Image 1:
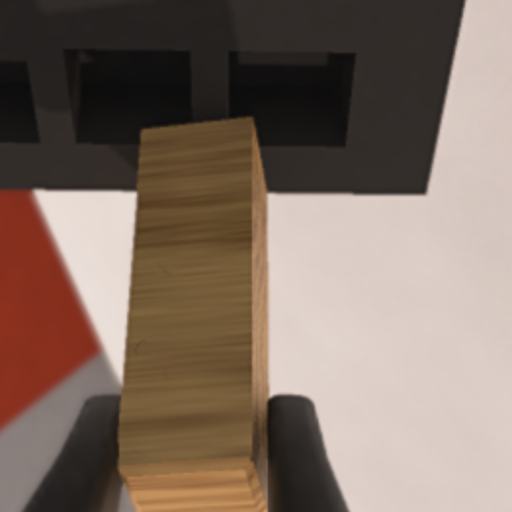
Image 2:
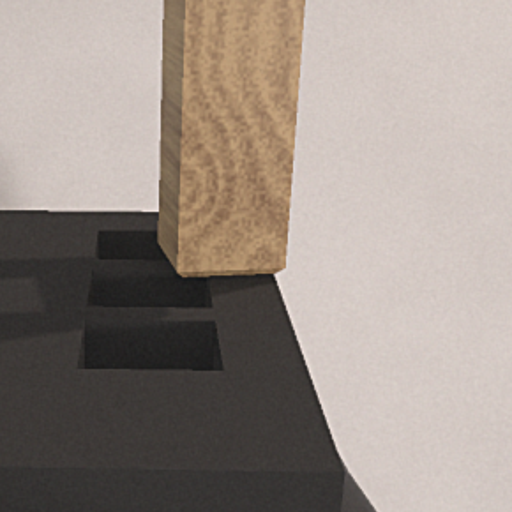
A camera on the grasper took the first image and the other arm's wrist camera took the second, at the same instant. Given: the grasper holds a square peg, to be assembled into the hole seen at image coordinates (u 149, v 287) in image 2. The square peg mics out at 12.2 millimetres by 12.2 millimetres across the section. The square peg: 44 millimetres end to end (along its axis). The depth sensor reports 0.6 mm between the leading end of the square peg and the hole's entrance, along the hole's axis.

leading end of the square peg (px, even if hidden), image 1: (206, 159)
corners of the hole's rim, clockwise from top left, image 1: (62, 48), (190, 50), (193, 145), (75, 143)
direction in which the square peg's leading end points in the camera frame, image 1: [0.01, -0.83, 0.56]
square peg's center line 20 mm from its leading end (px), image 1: (202, 297)
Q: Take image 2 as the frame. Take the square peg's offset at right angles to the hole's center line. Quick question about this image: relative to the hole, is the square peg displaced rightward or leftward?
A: It's displaced rightward.
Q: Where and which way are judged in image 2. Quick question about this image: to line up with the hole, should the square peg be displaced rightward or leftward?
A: It should be displaced leftward.
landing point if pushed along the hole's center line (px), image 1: (206, 155)
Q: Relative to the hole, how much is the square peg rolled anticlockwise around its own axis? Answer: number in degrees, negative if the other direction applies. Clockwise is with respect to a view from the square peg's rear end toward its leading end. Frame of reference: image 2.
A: 9
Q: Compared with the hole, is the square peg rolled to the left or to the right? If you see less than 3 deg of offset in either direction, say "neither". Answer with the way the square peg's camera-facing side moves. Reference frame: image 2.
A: right
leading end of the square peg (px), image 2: (219, 261)
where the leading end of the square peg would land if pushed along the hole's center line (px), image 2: (218, 266)
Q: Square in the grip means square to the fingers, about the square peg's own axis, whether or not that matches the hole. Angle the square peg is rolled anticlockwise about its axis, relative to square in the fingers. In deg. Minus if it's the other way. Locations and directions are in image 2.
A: 8
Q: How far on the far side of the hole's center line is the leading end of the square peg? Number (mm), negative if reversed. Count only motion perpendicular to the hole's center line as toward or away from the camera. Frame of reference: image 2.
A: 8.4
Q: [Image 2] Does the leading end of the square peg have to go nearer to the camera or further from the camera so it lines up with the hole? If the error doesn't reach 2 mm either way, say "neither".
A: nearer
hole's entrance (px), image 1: (130, 99)
